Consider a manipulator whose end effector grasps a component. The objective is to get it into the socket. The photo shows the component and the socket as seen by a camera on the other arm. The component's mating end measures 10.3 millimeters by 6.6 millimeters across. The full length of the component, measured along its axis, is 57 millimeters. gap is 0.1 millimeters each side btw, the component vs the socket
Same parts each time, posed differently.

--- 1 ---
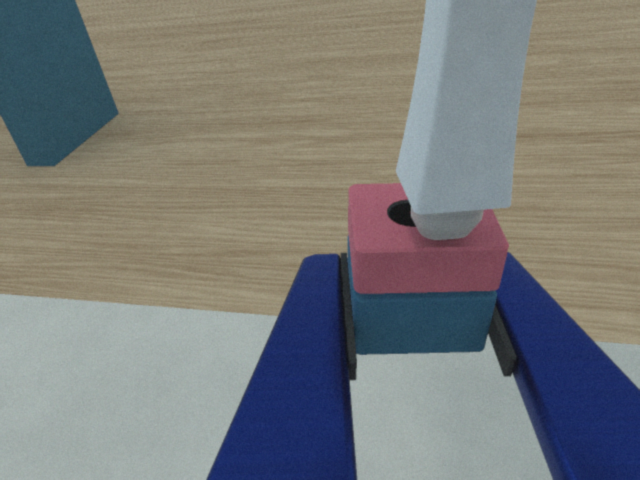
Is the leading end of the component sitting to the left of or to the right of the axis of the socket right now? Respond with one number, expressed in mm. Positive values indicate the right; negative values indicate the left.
3.4

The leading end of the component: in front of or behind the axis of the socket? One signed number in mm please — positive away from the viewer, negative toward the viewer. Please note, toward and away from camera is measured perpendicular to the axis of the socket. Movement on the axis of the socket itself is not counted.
-5.3
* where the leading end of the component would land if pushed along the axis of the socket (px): x=443, y=234
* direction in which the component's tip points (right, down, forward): [0.01, 0.80, 0.61]

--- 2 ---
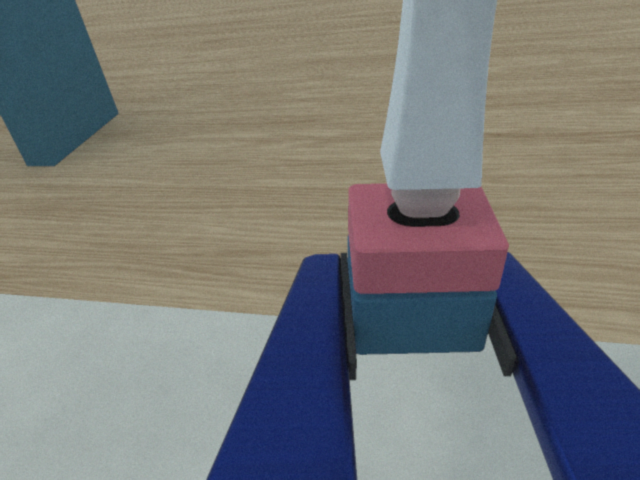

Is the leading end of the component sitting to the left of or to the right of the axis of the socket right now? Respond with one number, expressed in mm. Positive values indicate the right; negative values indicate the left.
0.0

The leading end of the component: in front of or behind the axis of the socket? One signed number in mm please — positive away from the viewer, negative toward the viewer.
0.0
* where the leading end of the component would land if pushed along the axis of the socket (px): x=423, y=212
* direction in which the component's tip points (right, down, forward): [0.02, 0.80, 0.60]

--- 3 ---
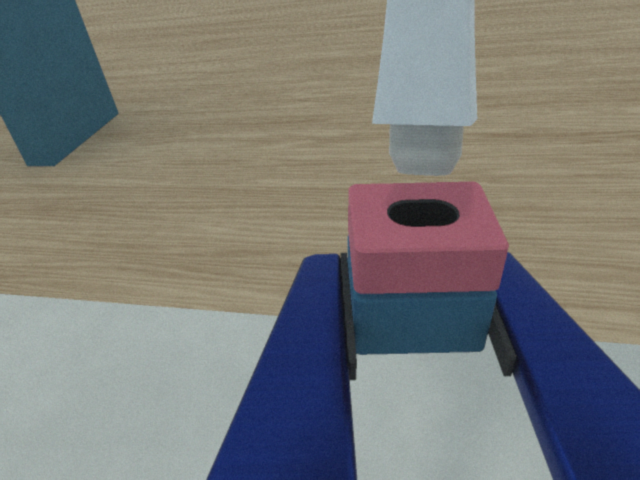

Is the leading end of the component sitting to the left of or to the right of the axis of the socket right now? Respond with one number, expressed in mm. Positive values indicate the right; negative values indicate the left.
-0.5

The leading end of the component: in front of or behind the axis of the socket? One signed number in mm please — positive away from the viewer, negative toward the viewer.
-1.9
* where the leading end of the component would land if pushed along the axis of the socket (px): x=418, y=219
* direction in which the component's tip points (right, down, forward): [0.01, 0.96, 0.29]

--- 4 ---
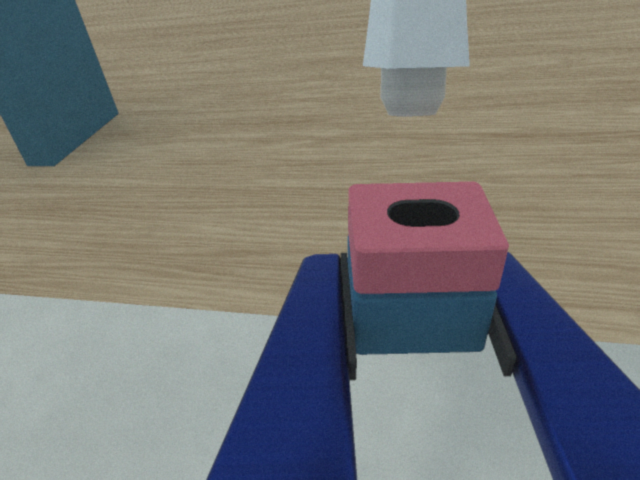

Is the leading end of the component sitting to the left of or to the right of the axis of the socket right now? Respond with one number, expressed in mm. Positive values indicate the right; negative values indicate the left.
-3.2

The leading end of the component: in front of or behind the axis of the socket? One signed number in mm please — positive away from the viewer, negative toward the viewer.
10.0
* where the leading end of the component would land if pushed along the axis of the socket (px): x=406, y=178
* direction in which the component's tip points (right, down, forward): [0.01, 0.94, 0.33]
